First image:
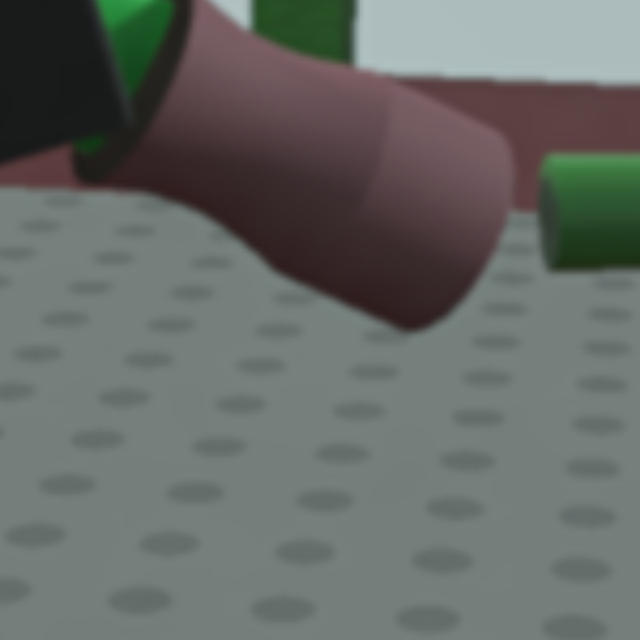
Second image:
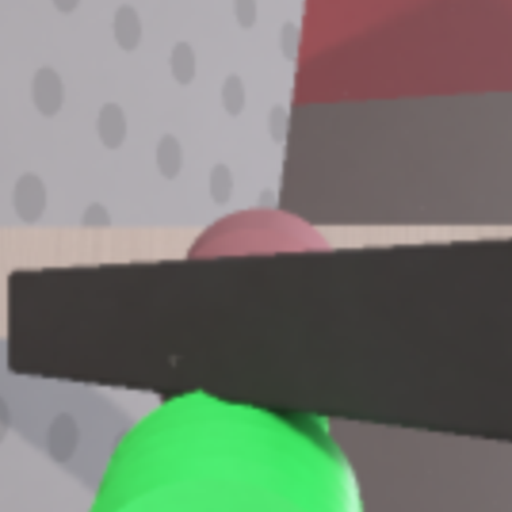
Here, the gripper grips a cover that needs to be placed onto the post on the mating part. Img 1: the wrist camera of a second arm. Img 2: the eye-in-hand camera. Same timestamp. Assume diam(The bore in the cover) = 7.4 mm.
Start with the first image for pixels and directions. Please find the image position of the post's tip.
(548, 214)

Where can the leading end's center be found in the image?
(450, 232)

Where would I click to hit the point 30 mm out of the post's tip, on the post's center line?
(49, 222)

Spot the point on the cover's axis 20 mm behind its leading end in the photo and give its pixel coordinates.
(173, 98)

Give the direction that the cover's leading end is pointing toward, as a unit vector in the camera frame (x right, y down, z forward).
[0.82, 0.42, 0.40]

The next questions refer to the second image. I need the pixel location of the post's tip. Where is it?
(310, 309)

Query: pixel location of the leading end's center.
(260, 287)

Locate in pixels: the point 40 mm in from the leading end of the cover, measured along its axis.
(238, 448)

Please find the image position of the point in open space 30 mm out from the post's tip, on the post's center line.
(98, 318)

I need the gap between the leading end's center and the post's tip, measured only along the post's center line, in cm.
0.57 cm

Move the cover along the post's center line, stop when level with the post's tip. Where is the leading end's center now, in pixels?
(294, 286)

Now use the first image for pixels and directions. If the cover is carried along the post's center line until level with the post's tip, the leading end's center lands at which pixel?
(542, 230)

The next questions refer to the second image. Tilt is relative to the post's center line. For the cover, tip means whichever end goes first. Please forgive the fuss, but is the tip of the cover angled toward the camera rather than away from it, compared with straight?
No

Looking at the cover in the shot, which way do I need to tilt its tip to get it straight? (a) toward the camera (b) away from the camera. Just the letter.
a

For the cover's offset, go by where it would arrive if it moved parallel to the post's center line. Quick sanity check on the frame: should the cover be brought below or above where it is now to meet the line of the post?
Below

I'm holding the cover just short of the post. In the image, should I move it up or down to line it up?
down

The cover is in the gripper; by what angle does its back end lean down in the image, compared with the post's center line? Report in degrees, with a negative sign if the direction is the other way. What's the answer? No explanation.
+14

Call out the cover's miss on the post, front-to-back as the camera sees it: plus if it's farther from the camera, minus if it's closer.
+1.5 mm

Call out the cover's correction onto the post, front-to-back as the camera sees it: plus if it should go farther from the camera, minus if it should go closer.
-1.5 mm

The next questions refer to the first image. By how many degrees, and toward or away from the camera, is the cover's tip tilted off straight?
21 degrees, away from the camera.

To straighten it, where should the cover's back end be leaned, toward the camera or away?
It should be leaned away from the camera.
